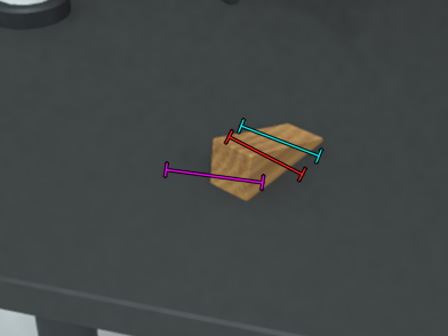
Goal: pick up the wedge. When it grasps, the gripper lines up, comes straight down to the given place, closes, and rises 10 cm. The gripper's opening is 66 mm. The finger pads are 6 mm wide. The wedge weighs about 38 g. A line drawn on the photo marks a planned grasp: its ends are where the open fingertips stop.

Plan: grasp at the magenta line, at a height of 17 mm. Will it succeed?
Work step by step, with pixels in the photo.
Open fingertips: (166, 169) and (262, 182)
Way in: clear.
The fingers overlap it by 20 mm from their tips.
They only catch its edge, so the first finger pushes it aside.
Answer: No.
